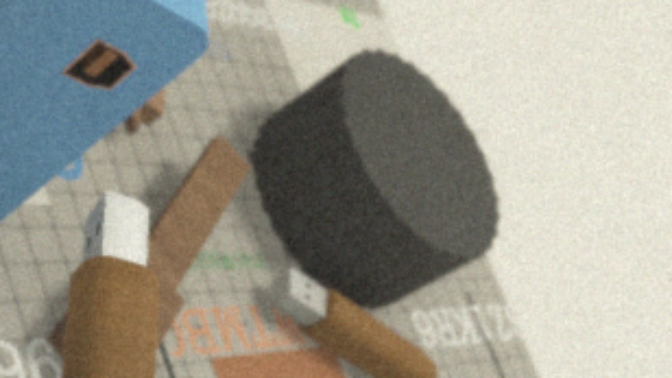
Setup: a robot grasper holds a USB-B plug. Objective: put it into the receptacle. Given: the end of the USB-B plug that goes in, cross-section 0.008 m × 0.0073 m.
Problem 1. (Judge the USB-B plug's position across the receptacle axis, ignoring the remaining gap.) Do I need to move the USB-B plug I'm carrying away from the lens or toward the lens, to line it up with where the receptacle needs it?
I need to move it away from the lens.

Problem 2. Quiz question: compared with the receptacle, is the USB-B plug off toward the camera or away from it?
Toward it

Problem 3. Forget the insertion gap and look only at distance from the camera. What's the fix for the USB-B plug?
Move it away from the camera.

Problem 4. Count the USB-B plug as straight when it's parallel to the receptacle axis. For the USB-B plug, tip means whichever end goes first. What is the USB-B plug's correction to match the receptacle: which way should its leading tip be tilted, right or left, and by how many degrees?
Left, 4 degrees

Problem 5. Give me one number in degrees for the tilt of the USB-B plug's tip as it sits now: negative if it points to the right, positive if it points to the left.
-4°

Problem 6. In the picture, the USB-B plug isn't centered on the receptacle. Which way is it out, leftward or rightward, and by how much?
Rightward, 1.9 mm

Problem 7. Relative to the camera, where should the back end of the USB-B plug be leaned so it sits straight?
Away from the camera

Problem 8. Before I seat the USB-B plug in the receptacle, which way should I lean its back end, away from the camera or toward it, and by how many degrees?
Away from the camera, by 3 degrees.

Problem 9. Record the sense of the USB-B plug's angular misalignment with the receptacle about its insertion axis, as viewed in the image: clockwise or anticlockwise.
anticlockwise
